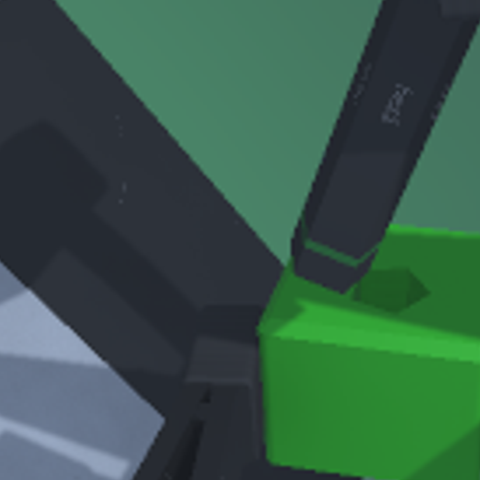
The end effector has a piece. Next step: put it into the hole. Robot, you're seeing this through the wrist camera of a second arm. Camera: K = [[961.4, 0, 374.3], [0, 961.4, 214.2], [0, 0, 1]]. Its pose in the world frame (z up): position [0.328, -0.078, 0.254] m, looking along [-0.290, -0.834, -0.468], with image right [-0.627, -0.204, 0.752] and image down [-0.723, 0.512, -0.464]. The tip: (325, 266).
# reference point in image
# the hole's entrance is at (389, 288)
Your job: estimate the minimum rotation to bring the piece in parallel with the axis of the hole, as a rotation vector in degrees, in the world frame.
[-1, 19, 1]

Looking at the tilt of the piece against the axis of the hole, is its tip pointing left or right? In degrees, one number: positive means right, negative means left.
-19

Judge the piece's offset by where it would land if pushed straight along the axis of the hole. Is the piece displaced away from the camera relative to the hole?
No

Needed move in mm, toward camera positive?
-12 mm

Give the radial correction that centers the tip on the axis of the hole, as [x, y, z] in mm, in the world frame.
[-4.0, -13.8, 4.7]

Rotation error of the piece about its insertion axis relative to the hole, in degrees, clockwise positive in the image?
-18

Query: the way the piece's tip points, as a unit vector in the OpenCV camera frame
[-0.34, 0.78, 0.52]

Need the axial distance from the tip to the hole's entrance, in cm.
1.2

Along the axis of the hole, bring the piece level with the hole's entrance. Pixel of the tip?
(326, 339)

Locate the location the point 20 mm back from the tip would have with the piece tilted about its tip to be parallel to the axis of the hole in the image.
(322, 132)

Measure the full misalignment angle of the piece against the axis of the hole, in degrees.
19
